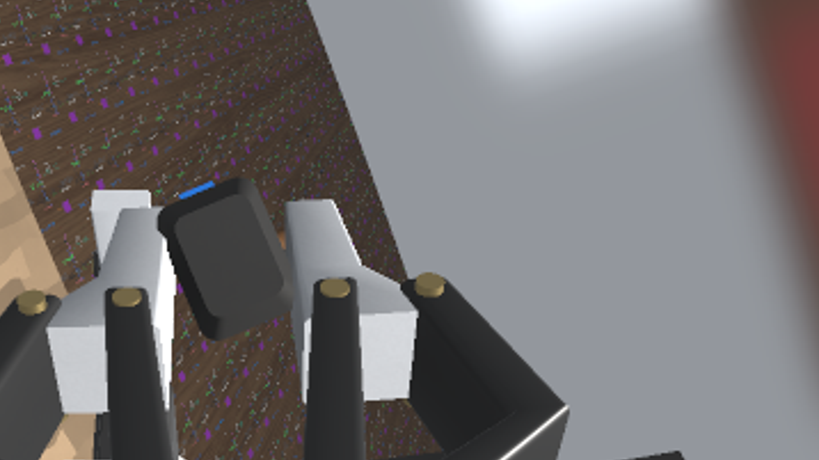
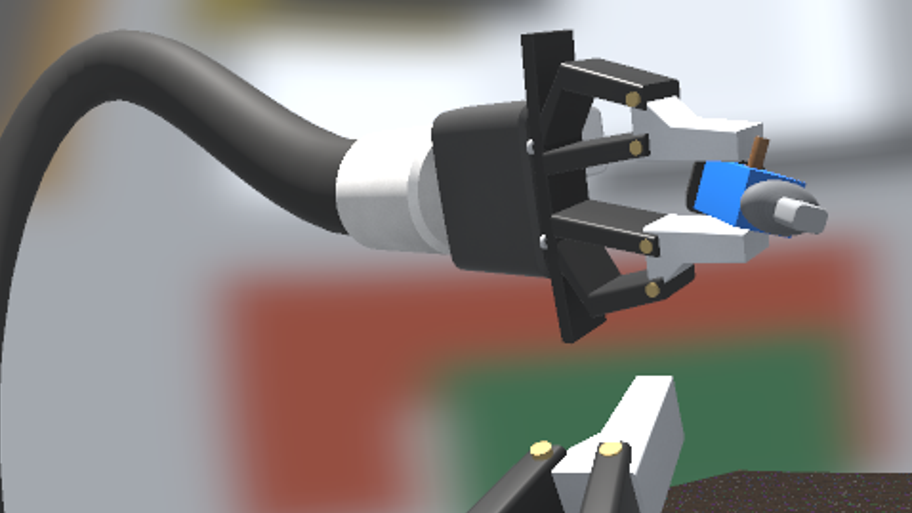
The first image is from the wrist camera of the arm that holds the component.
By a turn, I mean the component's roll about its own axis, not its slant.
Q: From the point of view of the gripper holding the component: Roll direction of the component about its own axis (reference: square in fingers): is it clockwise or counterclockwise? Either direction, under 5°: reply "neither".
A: Counterclockwise
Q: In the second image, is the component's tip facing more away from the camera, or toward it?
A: Toward
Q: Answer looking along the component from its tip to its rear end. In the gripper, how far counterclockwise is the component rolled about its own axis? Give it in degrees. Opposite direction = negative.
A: -21
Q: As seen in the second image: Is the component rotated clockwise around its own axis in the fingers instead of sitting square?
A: Yes
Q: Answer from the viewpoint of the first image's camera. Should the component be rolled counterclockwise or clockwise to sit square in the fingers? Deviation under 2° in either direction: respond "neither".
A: Clockwise
